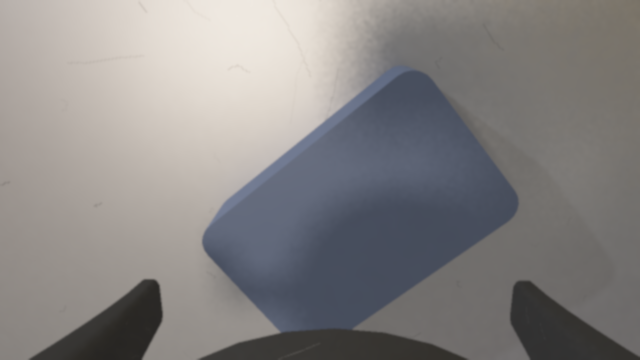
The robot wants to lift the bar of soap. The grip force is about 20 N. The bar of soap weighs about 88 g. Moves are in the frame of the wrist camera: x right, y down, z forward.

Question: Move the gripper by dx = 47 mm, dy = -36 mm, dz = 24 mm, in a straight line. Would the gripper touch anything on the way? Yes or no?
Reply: Yes

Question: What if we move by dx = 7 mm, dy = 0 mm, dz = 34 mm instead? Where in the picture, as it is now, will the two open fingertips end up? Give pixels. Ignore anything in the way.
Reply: [218, 274] and [491, 274]

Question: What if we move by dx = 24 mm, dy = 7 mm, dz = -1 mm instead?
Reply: [259, 328] and [614, 330]

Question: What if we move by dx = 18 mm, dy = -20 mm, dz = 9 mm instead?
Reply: [238, 217] and [565, 217]

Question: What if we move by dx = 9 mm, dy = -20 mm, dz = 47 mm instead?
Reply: [232, 207] and [485, 207]

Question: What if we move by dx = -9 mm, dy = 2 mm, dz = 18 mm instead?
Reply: [150, 293] and [455, 295]
